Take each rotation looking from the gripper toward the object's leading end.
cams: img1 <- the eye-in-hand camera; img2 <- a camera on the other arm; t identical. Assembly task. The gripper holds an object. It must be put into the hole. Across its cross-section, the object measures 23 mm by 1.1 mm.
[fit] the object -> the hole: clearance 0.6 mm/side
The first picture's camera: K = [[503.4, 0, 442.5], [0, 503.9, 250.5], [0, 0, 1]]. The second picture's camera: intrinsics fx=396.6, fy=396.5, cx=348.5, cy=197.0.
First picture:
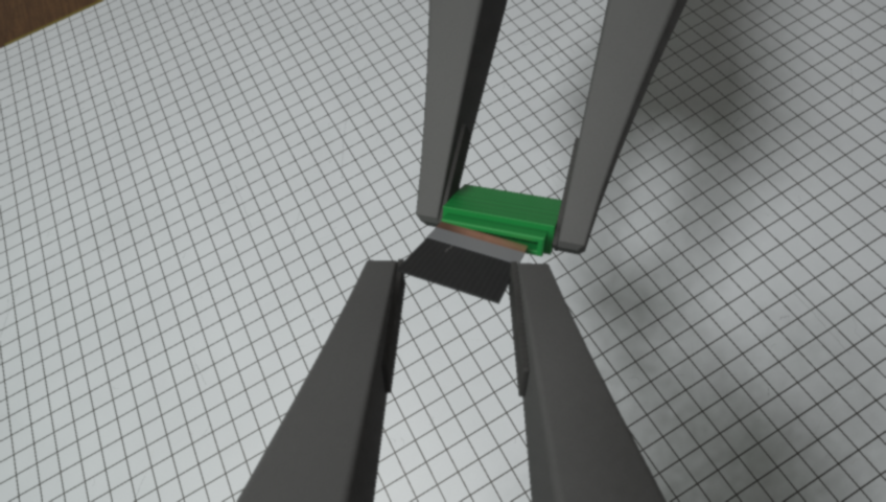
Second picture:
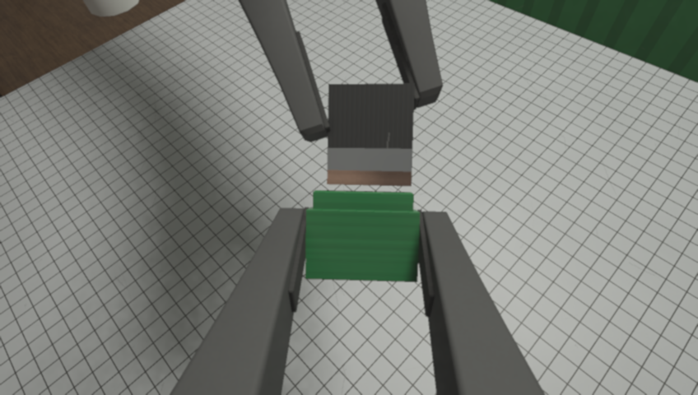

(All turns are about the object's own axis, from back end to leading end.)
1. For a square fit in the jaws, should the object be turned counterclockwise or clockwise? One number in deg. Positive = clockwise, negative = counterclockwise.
-8
